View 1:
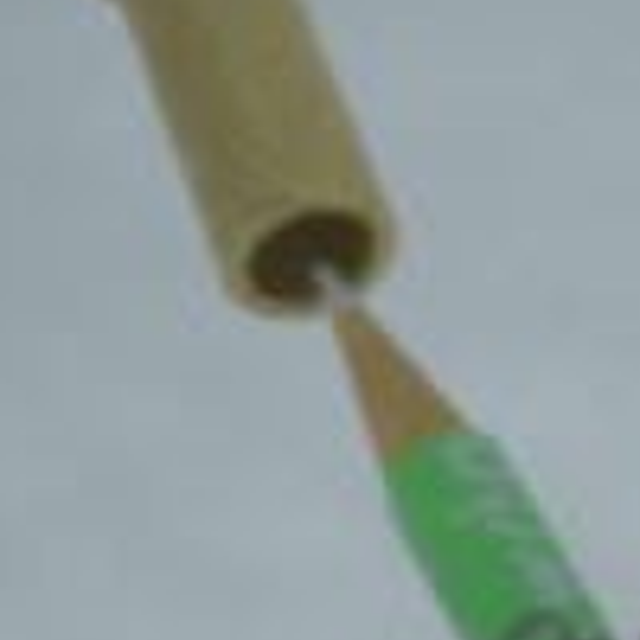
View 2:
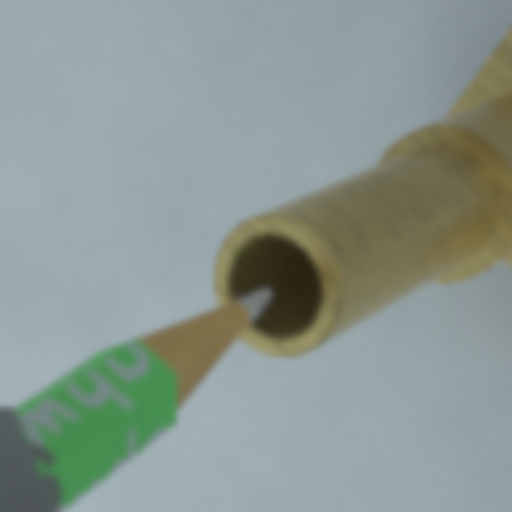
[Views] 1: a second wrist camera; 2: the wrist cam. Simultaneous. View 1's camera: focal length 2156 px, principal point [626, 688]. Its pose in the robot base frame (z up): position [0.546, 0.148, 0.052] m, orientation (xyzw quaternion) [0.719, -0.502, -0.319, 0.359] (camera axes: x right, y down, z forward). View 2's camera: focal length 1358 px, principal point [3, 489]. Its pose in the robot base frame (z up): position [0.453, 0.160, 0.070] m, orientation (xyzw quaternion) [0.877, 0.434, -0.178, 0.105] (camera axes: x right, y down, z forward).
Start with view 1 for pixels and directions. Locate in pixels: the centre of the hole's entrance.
[312, 260]
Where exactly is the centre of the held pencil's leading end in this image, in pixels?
[321, 269]
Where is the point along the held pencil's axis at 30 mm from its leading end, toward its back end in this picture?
[494, 566]
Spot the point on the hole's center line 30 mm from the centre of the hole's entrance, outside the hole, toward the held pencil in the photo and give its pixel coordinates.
[441, 584]
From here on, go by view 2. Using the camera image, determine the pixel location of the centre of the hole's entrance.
[273, 288]
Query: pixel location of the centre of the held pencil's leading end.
[266, 294]
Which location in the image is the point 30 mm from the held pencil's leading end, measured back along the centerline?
[74, 432]
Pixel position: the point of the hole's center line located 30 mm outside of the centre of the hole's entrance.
[80, 383]
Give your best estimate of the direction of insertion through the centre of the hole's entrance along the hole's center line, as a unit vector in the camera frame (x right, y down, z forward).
[0.64, -0.35, 0.68]
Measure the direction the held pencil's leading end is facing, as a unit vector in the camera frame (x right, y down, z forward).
[0.63, -0.45, 0.63]
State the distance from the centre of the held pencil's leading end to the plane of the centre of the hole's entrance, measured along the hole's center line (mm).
1.1 mm
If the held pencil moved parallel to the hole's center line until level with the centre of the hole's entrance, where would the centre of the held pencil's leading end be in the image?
[272, 291]
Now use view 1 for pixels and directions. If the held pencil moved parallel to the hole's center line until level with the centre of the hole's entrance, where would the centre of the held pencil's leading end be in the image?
[317, 258]
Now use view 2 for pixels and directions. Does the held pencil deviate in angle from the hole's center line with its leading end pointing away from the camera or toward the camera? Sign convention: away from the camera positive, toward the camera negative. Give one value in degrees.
-3.6
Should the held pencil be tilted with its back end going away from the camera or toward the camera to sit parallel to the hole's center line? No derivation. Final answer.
toward
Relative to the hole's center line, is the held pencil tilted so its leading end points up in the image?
yes
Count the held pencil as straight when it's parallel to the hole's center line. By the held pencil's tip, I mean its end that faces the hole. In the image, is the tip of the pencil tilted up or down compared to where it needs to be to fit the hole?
up
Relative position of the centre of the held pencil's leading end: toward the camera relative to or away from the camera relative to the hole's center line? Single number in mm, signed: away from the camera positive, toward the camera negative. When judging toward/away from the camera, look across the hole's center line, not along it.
+0.2
